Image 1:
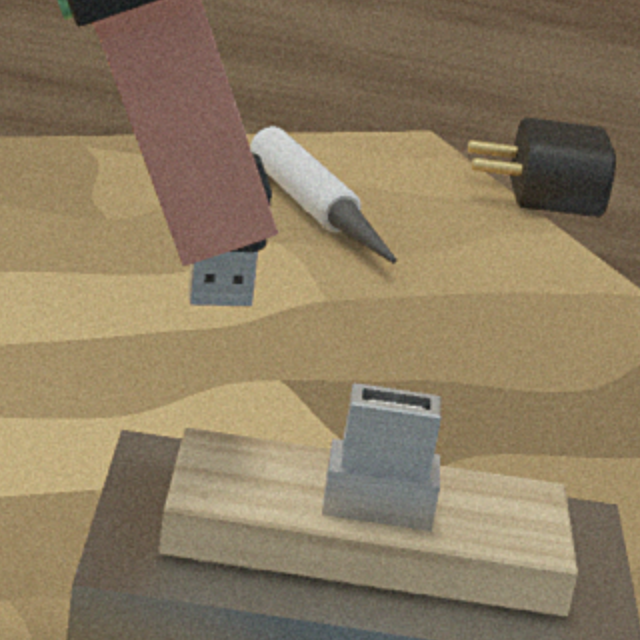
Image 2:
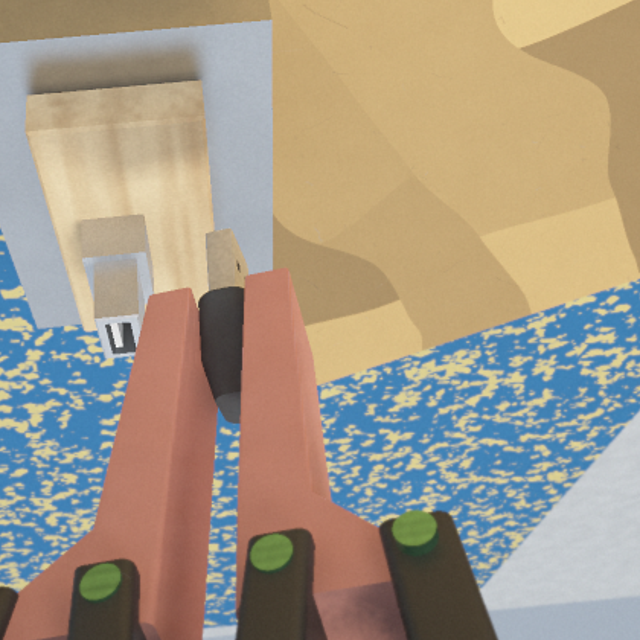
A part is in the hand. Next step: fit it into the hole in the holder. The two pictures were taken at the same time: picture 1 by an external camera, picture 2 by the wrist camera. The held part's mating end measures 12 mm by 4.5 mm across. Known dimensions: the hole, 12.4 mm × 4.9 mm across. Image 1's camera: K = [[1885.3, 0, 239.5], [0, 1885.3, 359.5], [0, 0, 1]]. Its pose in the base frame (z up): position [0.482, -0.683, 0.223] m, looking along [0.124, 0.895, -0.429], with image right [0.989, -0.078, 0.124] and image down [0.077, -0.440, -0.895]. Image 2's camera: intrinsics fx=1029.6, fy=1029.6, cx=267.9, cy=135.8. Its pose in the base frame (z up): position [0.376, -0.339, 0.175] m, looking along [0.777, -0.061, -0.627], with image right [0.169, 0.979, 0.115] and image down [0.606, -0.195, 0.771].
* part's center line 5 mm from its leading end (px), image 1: [222, 277]
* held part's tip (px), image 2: [226, 249]
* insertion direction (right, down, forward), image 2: [-0.11, -0.77, 0.63]
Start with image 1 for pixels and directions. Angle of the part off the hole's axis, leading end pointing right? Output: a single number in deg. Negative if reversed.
2
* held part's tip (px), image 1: [219, 301]
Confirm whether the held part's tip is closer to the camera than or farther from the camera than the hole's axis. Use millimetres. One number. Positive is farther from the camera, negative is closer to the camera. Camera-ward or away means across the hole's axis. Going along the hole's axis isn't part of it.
21.3
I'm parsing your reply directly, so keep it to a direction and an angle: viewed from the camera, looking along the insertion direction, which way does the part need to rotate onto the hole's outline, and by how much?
clockwise 12°
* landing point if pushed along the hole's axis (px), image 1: [217, 321]
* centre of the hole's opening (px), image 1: [396, 399]
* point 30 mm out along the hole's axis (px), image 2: [125, 489]
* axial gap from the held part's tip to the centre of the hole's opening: 4.1 mm
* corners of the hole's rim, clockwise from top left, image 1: [362, 387], [431, 398], [431, 410], [361, 399]
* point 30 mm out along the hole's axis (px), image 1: [424, 243]
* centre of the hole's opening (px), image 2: [121, 338]
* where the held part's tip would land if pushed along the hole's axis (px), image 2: [224, 229]
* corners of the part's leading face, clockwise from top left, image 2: [204, 232], [231, 226], [248, 265], [222, 270]
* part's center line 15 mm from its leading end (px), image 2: [232, 326]
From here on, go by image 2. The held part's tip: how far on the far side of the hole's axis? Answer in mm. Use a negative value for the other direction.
-35.4
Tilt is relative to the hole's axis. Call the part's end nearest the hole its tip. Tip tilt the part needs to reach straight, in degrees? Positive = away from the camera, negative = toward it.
-2°
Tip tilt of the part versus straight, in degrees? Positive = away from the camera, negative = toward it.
+2°
